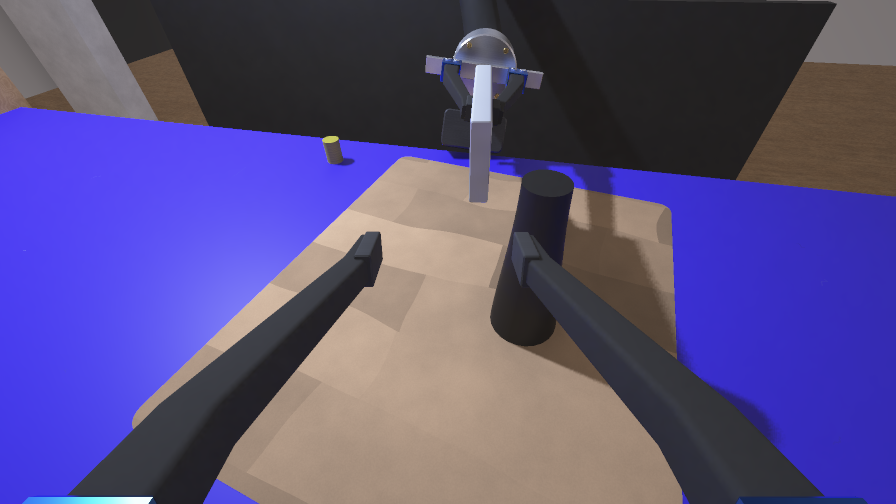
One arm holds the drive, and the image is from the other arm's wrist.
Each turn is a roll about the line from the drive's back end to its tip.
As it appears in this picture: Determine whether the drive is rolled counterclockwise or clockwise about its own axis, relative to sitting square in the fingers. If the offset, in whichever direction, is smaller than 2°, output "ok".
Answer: counterclockwise
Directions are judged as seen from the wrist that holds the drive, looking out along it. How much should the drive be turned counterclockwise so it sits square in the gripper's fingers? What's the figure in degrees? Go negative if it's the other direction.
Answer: 8
